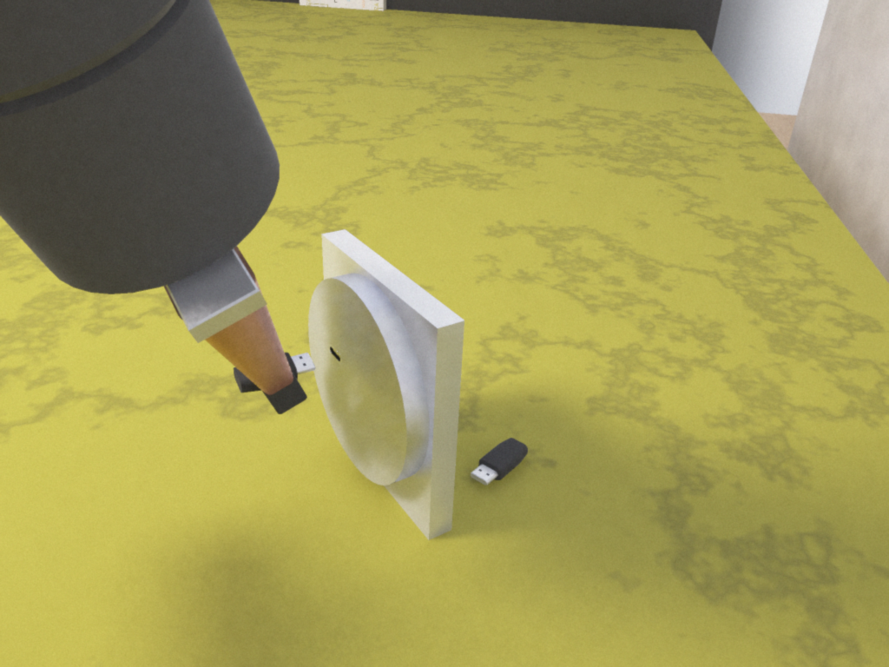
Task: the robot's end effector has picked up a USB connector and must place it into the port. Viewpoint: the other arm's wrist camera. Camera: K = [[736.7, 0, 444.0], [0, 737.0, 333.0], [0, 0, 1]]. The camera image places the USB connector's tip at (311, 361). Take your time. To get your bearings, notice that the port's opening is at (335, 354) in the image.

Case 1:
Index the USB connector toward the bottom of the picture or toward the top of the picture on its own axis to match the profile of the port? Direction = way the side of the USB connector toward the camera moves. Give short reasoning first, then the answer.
Across its tip, its midline runs from (307, 353) to (315, 369)
Matched to the port, that would run from (307, 355) to (315, 366)
So it's rolled about 14° toward the bottom of the picture
Final answer: Up

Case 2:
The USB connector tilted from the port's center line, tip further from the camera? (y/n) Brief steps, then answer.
Tip at (311, 361)
20 mm back along its center line: (256, 375)
If it were straight, that would be at (257, 376)
The difference has a component of 1.0 px further from the camera
At about 0.76 px/mm, that's 1.0 / 0.76 = 1.3 mm
Its tail end leans asin(1.3 / 20) = 4° that way, so its tip points nearer to the camera
Final answer: No

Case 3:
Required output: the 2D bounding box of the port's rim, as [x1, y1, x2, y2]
[330, 346, 340, 361]

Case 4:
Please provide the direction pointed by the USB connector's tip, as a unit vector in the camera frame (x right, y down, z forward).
[0.87, -0.23, 0.43]

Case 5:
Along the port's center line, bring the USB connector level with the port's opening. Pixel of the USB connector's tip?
(334, 354)
